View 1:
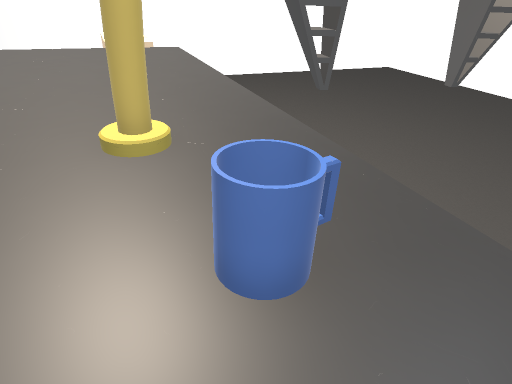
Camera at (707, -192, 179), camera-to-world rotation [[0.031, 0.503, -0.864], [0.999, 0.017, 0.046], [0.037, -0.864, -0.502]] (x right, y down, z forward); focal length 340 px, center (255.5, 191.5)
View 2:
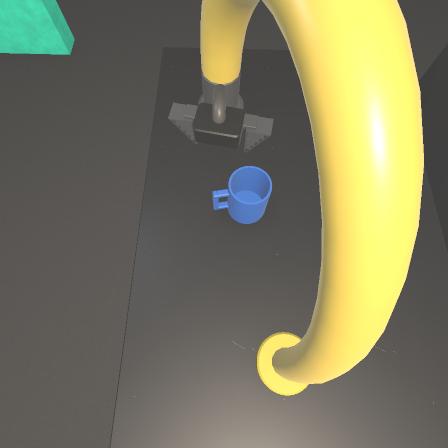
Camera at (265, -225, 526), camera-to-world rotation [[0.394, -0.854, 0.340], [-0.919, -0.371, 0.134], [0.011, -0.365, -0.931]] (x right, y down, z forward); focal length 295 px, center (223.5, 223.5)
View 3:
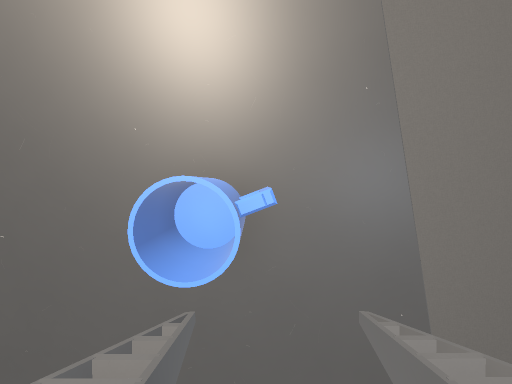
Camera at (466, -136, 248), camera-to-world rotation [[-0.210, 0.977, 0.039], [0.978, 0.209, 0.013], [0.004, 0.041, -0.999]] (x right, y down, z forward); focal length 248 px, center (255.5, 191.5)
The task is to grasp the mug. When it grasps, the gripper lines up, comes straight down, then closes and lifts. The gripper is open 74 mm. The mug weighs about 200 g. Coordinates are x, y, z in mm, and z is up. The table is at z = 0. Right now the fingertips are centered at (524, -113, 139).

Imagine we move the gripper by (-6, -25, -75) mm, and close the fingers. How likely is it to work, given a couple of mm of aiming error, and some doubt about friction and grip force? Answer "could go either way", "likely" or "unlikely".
likely

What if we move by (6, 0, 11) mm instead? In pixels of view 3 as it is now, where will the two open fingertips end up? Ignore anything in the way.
(185, 345) and (367, 345)
